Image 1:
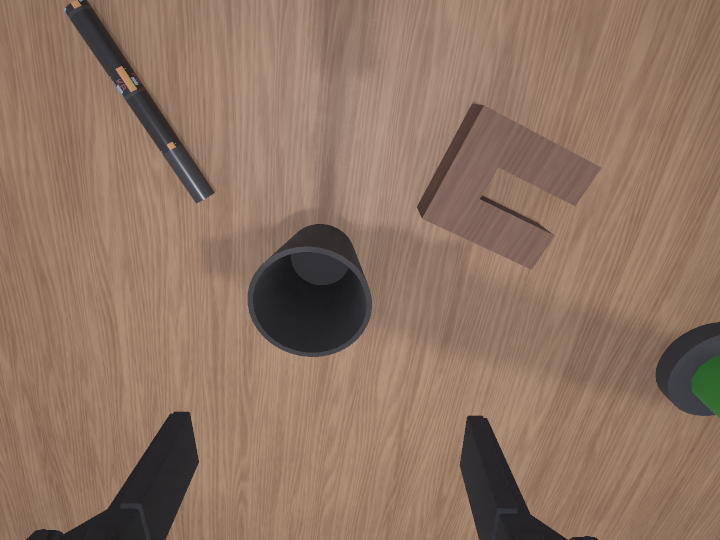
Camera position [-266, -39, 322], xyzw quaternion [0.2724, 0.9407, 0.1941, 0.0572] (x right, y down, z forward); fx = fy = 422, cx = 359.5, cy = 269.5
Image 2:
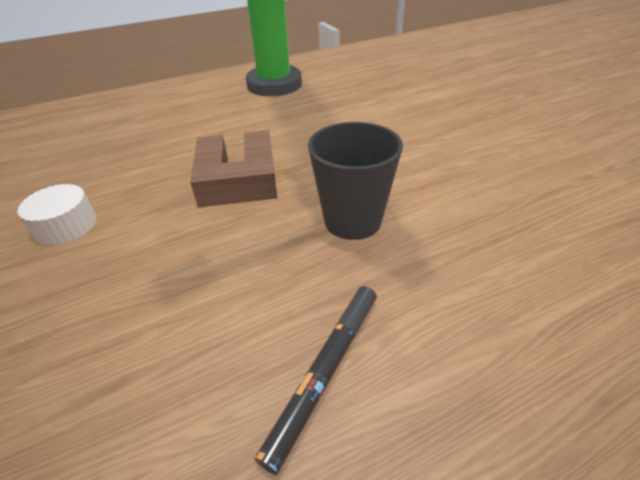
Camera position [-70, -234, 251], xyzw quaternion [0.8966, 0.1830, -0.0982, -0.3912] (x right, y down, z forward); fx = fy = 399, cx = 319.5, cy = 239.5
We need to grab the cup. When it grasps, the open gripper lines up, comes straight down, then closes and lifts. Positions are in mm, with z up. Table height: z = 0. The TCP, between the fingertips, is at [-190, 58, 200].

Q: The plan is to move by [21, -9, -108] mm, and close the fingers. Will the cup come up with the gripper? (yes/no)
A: no

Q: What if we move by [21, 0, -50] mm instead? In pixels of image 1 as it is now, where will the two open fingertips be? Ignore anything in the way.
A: [198, 378] and [402, 381]

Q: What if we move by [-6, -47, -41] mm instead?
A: [167, 289] and [404, 292]

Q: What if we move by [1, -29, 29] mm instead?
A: [93, 450] and [437, 454]

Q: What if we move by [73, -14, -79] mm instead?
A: [132, 369] and [309, 372]

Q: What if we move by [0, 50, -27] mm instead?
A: [284, 461] and [497, 463]

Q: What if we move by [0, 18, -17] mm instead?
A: [236, 434] and [473, 438]

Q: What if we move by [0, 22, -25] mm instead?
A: [247, 425] and [472, 428]
